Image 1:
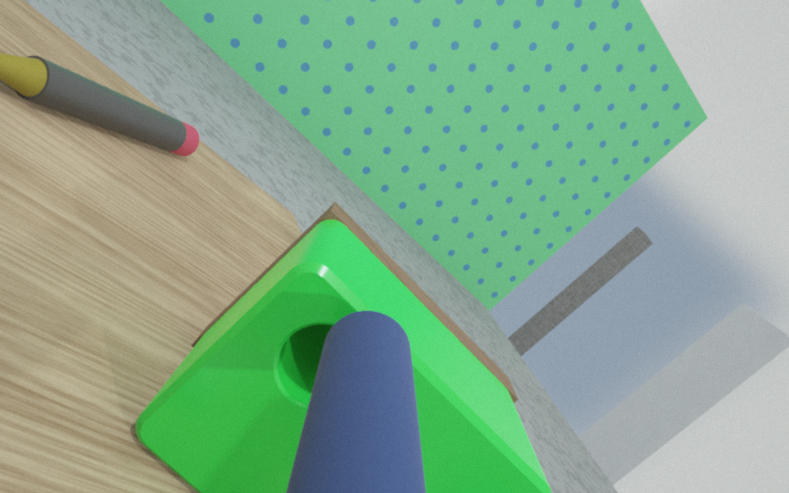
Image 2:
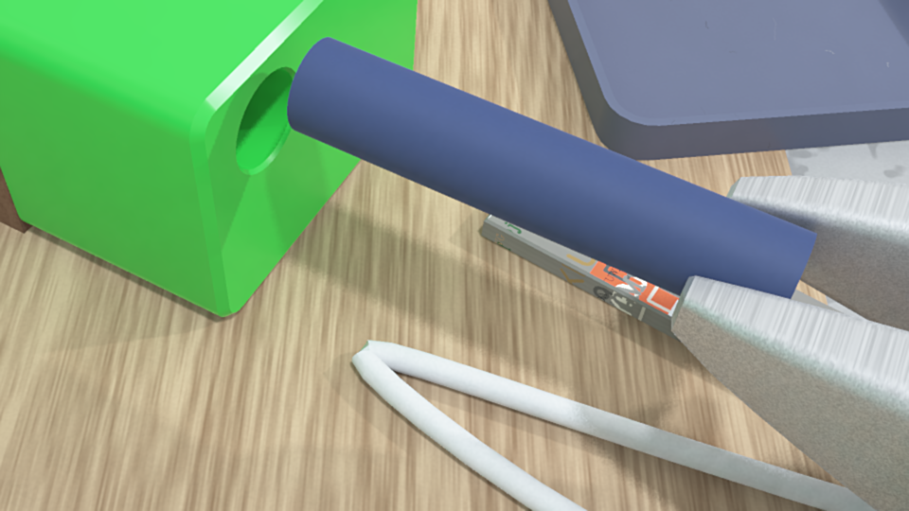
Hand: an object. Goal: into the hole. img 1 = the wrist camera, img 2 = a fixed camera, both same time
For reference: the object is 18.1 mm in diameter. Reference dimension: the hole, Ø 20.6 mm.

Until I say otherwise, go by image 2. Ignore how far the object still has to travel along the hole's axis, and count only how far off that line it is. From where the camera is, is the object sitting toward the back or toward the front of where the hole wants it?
front
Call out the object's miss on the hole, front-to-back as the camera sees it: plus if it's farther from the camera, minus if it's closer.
-9 mm
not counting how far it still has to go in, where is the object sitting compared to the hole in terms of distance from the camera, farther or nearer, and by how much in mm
nearer, 9 mm
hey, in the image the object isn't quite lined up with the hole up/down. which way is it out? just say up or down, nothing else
up
